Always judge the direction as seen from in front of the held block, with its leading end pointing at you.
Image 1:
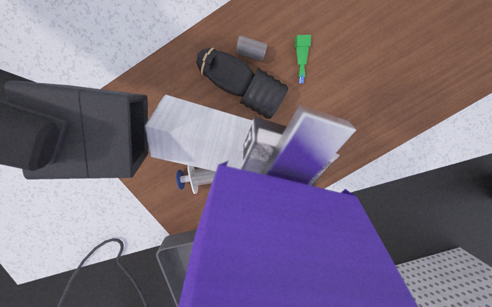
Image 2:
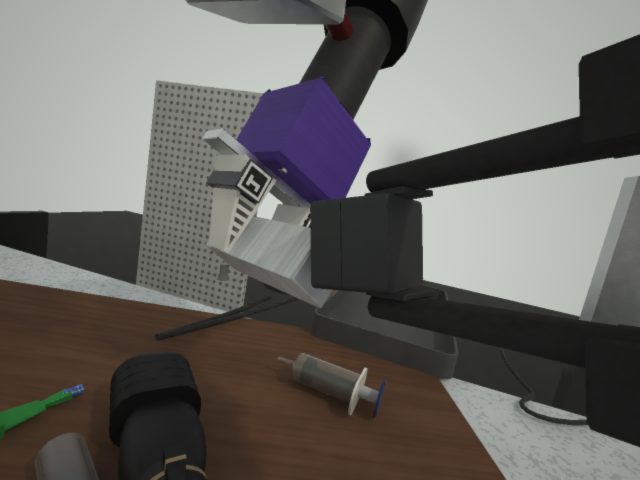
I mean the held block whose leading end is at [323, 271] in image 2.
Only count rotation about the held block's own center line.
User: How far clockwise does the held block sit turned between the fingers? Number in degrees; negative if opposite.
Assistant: 10.9
